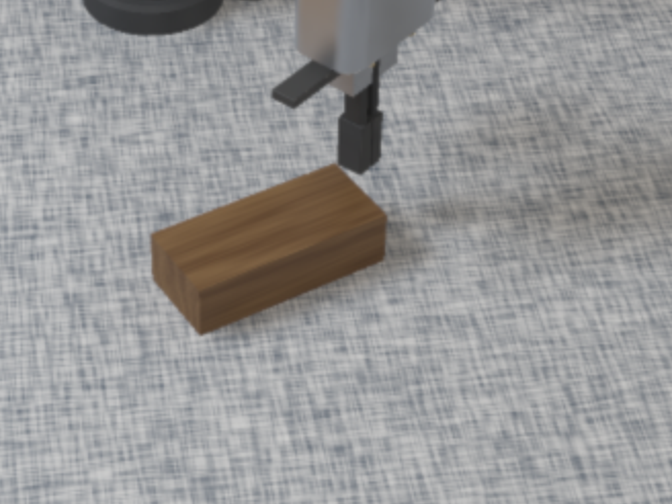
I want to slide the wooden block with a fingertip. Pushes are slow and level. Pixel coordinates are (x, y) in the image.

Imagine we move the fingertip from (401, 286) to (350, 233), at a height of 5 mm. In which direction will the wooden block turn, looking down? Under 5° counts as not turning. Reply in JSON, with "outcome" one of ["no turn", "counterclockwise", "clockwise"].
{"outcome": "counterclockwise"}
